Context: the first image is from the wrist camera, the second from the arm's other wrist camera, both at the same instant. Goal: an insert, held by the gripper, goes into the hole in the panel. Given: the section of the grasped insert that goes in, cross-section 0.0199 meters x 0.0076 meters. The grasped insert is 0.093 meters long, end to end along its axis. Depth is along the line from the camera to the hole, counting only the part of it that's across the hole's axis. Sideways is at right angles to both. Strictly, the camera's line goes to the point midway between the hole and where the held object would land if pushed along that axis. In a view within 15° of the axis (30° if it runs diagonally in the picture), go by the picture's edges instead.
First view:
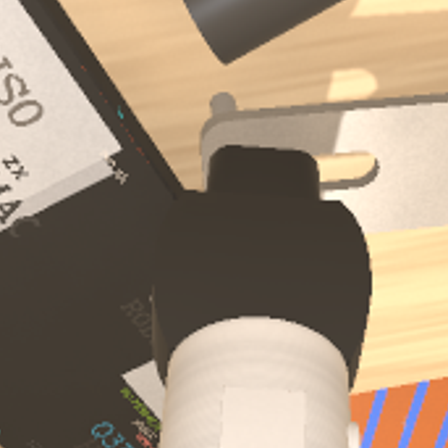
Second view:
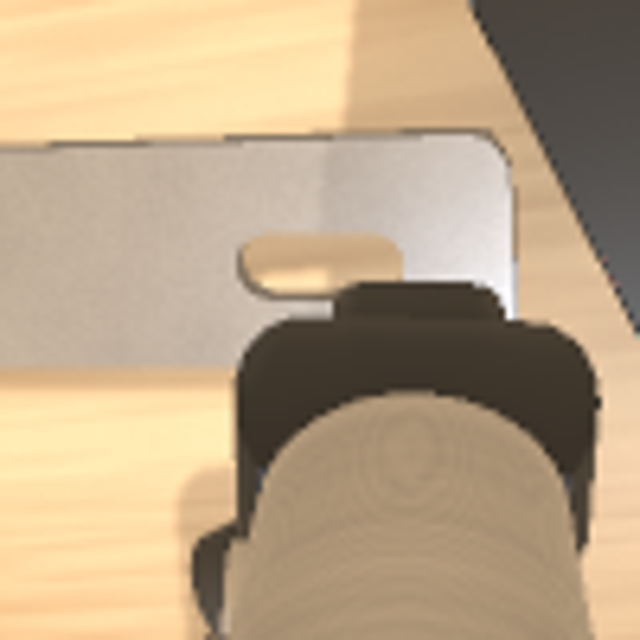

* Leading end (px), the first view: (264, 164)
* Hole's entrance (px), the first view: (326, 172)
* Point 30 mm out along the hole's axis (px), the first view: (358, 272)
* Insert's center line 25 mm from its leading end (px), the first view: (261, 252)
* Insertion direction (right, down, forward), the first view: [-0.15, -0.66, 0.74]
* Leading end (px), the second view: (419, 311)
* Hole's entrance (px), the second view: (319, 266)
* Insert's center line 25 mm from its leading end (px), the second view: (416, 393)
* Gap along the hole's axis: 2.6 mm
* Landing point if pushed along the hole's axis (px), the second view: (422, 303)
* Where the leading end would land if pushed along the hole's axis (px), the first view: (262, 156)
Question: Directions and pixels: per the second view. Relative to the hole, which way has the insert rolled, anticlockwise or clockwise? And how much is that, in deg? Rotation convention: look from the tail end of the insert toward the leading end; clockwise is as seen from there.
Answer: 5.5° clockwise
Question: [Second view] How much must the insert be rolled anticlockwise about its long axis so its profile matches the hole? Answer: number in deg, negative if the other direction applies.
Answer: 5.5
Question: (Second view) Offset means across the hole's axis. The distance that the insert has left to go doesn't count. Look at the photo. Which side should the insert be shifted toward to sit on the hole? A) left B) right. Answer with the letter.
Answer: A
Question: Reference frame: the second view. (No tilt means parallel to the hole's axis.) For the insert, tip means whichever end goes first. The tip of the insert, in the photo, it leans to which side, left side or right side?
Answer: left
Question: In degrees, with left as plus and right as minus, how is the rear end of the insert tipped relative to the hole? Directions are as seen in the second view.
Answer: -6.5°
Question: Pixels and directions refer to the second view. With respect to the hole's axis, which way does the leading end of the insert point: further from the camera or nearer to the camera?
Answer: Further
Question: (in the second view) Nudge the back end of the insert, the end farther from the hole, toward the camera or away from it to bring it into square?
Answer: Away from it
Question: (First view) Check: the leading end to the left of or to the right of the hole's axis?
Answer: Left
